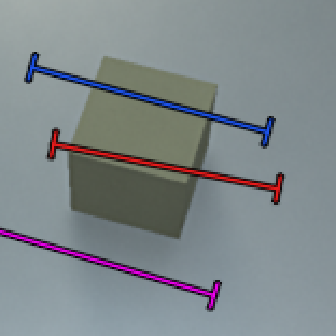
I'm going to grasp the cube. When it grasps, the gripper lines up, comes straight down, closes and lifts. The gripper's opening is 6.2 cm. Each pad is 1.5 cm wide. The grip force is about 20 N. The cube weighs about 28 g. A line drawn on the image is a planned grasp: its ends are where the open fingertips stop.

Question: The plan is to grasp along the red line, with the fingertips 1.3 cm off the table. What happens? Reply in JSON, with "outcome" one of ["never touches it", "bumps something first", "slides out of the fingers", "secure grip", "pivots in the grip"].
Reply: {"outcome": "secure grip"}
